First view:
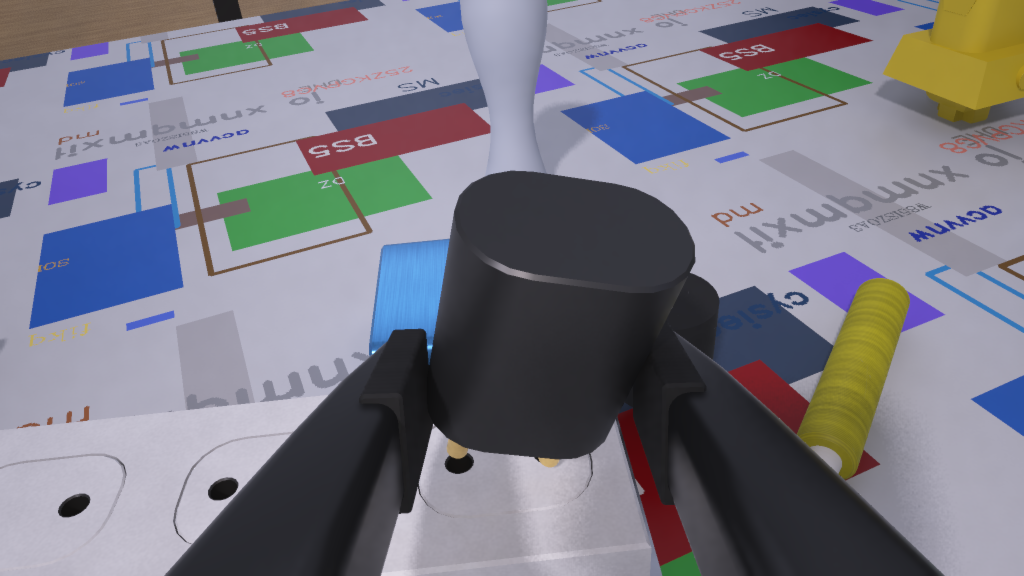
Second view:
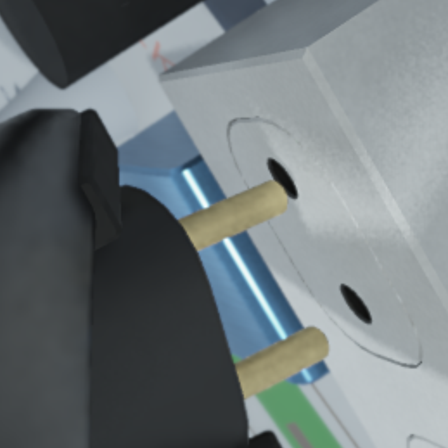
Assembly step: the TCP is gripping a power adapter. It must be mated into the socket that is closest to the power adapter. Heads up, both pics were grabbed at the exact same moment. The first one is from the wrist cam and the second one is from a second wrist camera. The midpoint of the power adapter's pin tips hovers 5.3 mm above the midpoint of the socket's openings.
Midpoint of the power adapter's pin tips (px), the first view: [502, 454]
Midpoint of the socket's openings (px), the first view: [503, 457]
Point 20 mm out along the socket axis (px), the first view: [496, 388]
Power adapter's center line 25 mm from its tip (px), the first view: [525, 384]
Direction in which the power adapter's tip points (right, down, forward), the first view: [-0.18, 0.67, 0.72]
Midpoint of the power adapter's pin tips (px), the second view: [299, 268]
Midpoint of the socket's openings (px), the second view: [319, 242]
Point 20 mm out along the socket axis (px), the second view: [191, 331]
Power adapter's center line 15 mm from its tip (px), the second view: [201, 315]
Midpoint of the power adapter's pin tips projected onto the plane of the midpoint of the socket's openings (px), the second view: [333, 245]
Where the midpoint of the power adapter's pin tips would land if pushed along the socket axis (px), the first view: [504, 472]

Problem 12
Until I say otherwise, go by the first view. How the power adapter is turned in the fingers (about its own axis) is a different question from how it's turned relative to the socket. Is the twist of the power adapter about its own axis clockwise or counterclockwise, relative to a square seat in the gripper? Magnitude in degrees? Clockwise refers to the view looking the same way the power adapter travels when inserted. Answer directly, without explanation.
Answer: 1.2° clockwise

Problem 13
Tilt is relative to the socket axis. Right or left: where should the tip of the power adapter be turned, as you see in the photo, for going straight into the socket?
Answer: right

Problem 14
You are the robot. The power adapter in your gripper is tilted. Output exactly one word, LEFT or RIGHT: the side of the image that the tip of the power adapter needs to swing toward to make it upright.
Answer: RIGHT

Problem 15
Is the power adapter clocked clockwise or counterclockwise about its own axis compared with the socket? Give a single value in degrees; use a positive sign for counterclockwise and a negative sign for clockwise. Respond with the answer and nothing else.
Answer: -4.6

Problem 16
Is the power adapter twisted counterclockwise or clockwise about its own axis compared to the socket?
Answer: Clockwise

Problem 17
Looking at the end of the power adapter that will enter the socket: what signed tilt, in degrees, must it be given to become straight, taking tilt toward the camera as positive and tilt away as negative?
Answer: 13.6°

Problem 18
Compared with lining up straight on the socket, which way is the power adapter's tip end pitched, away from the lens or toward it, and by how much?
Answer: Away from the lens, 13.6°

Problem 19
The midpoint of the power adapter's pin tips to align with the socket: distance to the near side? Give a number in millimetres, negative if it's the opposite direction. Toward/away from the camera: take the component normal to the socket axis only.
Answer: -4.0

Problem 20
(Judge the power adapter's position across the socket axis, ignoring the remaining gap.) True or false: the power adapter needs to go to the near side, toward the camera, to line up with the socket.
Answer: False

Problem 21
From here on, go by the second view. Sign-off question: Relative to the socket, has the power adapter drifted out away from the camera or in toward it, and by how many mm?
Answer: In toward the camera, 3.8 mm

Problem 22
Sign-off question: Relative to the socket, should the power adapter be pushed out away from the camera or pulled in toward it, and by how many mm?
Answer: Out away from the camera, 3.8 mm
